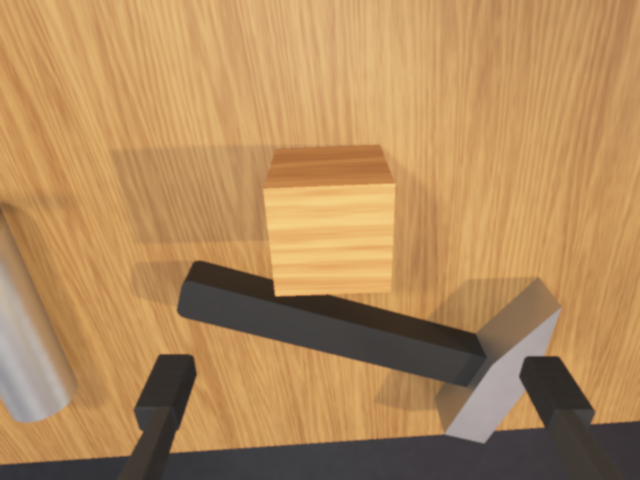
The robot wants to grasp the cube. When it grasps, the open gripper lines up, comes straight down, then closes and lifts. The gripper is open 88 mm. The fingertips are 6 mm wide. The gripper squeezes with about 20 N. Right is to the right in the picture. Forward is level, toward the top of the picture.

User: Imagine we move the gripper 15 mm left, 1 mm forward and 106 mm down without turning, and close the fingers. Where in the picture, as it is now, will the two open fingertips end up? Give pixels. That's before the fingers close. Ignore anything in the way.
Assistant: [219, 201] and [402, 201]

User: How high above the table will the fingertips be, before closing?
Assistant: 12 mm

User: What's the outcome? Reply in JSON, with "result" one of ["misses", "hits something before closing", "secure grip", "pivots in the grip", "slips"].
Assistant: {"result": "secure grip"}

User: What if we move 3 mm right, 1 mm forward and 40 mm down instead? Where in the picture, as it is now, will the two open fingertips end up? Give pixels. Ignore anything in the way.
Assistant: [234, 279] and [486, 280]

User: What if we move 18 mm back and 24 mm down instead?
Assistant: [221, 351] and [480, 352]

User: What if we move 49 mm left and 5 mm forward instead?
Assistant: [9, 348] and [340, 350]
